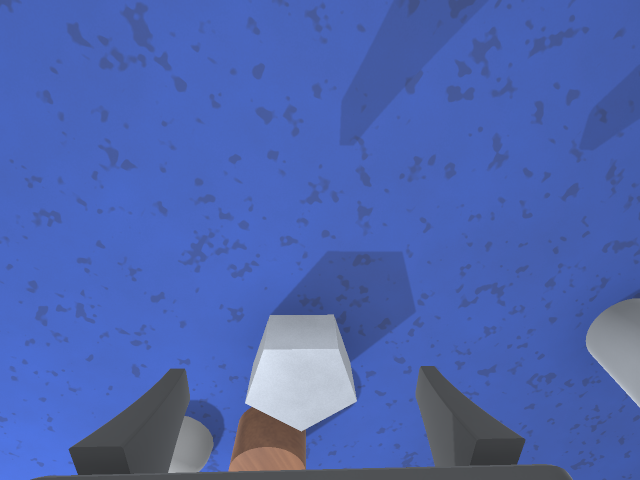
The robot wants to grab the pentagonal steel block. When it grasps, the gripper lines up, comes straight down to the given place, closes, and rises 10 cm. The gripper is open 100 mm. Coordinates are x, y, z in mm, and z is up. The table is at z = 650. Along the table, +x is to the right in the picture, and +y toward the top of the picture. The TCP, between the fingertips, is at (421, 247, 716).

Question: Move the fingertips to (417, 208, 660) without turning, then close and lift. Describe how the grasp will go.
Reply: It's held firmly, and lifts cleanly.

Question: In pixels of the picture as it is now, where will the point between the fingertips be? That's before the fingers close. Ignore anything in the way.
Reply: (300, 361)

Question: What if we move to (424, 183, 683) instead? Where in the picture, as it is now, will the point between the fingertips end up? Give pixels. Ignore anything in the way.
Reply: (311, 421)

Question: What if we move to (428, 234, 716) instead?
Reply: (319, 403)

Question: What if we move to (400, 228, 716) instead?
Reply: (258, 415)

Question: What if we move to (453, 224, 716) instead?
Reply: (374, 418)
